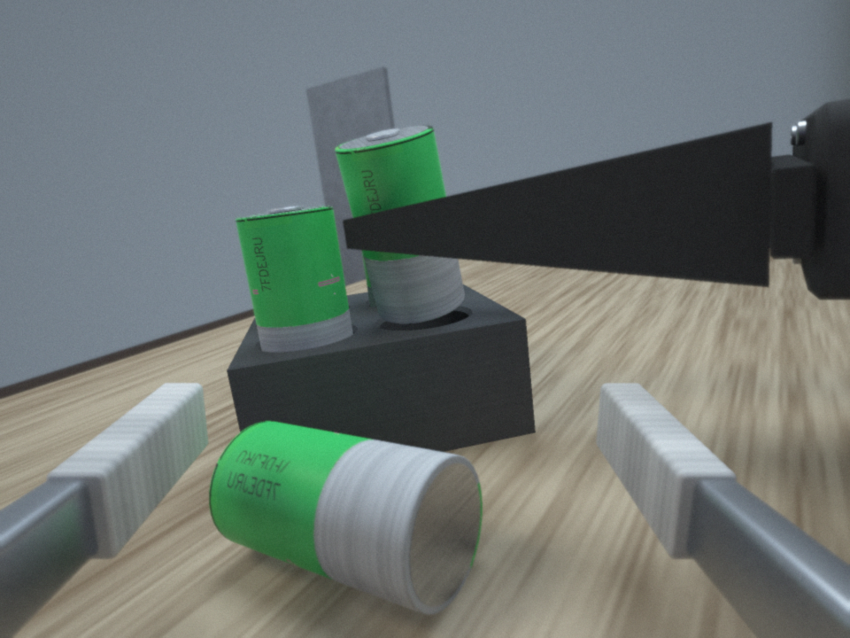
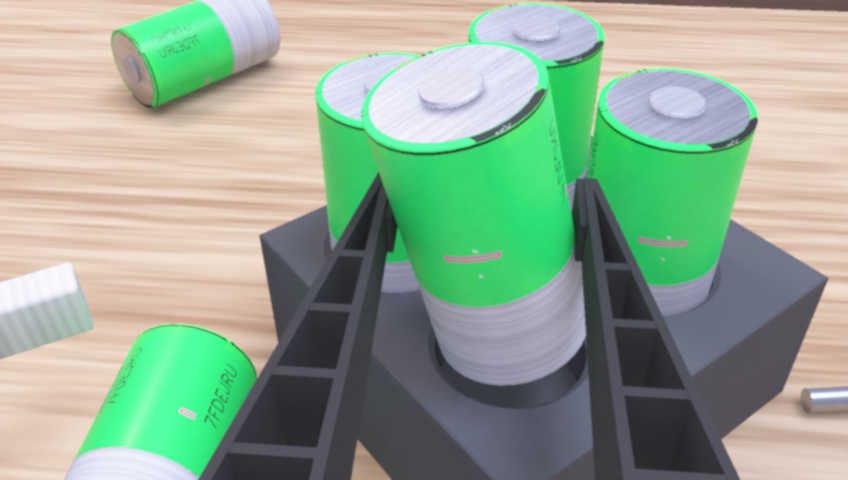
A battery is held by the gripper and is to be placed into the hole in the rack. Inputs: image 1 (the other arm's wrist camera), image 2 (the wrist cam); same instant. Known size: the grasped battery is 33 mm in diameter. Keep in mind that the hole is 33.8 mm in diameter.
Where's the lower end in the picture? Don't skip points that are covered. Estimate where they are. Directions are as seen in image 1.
(421, 303)

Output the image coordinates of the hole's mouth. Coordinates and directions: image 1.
(423, 317)

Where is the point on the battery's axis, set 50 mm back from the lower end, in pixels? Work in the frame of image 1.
(391, 170)

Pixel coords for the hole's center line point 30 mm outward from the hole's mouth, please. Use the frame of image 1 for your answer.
(413, 237)

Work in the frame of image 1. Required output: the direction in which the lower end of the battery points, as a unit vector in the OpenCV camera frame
[0.20, 0.88, 0.43]

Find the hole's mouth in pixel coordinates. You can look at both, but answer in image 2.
(510, 342)

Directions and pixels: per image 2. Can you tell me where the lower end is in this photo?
(512, 325)

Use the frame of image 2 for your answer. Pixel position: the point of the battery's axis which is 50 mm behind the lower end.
(465, 142)

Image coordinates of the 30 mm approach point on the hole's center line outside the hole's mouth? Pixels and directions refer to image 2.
(519, 239)

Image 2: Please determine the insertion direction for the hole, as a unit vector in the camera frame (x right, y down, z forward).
[0.01, 0.76, 0.65]

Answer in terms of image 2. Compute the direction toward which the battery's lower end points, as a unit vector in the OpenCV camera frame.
[0.24, 0.73, 0.64]

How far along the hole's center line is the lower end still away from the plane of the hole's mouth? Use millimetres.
5.2 mm

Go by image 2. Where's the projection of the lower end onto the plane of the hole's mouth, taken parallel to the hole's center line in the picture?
(510, 342)

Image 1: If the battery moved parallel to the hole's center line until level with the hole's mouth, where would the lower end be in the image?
(423, 316)

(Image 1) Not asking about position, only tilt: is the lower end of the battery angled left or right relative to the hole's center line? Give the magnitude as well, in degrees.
right, 5°

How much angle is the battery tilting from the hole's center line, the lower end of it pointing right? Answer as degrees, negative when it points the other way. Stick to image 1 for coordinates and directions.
5

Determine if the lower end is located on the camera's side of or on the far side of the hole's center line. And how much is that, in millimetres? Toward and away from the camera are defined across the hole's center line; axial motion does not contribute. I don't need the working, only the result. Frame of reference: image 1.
far side, 0.2 mm

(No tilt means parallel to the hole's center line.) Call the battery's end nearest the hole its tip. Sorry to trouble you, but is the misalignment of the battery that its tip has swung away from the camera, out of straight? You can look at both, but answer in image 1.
Yes

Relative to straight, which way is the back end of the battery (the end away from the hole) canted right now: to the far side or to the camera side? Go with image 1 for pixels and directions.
Camera side
